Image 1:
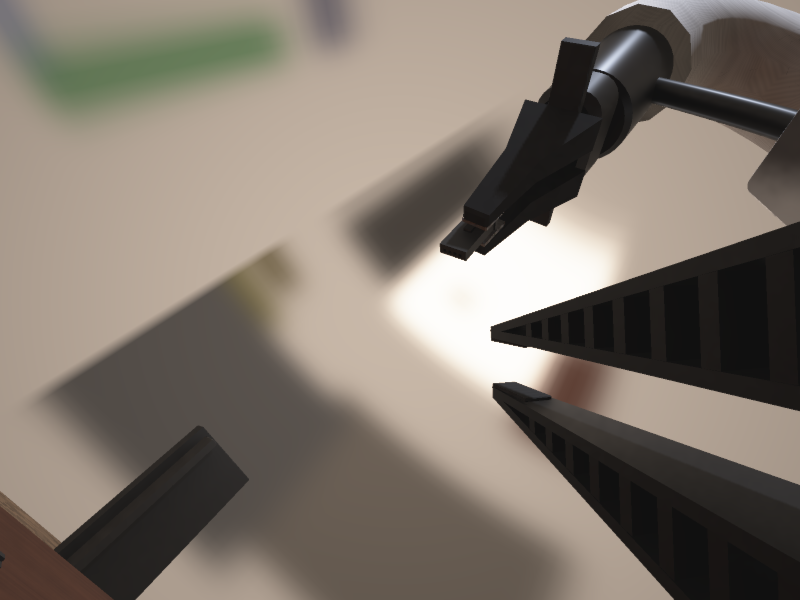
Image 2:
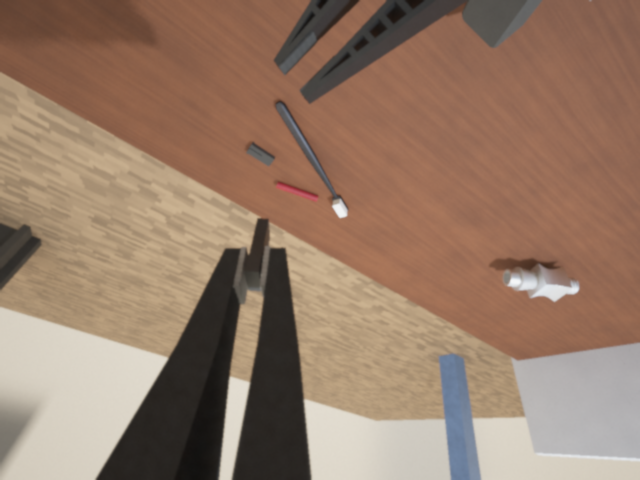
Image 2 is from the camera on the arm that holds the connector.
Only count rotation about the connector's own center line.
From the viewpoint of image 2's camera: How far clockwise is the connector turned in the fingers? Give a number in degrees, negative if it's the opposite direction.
5

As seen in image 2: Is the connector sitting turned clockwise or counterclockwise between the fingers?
Clockwise

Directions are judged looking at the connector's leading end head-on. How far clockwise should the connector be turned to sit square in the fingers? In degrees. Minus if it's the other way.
5
